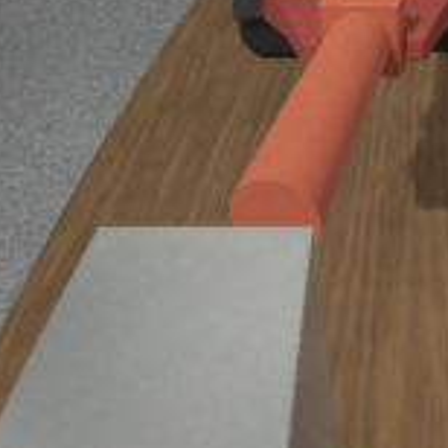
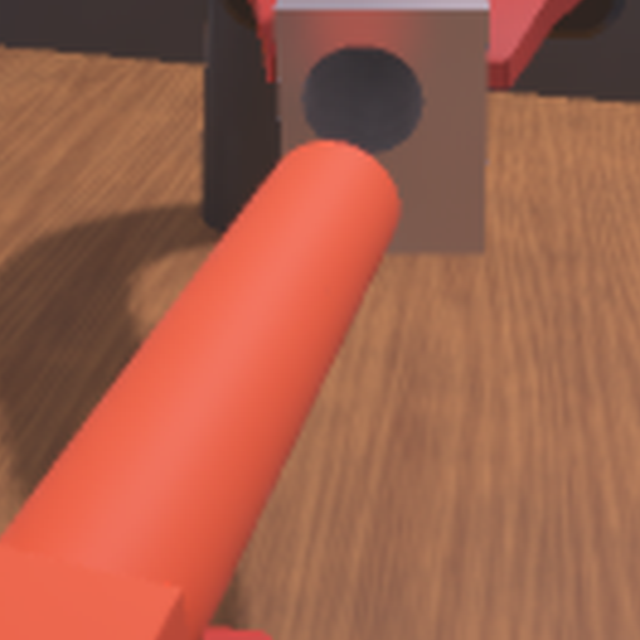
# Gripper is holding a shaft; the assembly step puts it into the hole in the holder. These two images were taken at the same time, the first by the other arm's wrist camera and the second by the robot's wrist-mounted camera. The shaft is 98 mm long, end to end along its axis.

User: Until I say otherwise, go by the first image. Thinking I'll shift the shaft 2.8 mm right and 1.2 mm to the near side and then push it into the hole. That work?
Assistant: Not yet. That move goes the wrong way. Swing the shaft's back end 8° left and 8° to the far side, pivoting on its leading end. Move the shaft 2.8 mm left and 1.2 mm to the near side. Then guide it straight in.
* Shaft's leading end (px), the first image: [274, 218]
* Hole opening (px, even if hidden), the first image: [238, 307]
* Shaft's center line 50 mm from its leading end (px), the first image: [332, 95]
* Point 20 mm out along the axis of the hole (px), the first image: [255, 235]
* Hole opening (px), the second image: [362, 101]
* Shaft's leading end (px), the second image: [333, 203]
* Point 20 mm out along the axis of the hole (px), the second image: [353, 162]
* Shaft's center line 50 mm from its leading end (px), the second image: [204, 417]
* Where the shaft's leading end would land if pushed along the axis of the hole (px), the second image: [347, 112]
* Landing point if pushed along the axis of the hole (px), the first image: [254, 316]
